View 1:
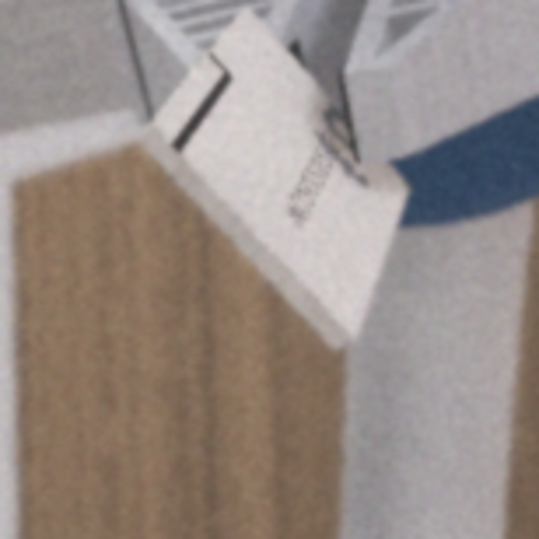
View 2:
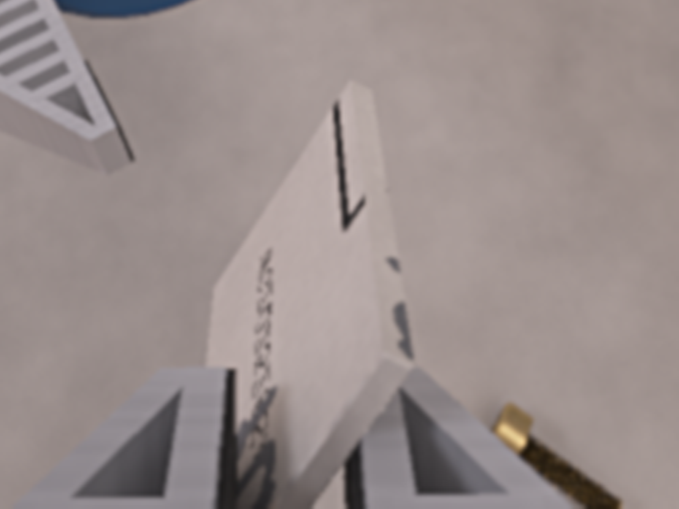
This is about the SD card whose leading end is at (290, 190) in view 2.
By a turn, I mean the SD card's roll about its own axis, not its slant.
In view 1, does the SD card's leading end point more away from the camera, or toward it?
toward
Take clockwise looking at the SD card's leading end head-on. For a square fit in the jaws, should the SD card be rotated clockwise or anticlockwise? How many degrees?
clockwise, 30°
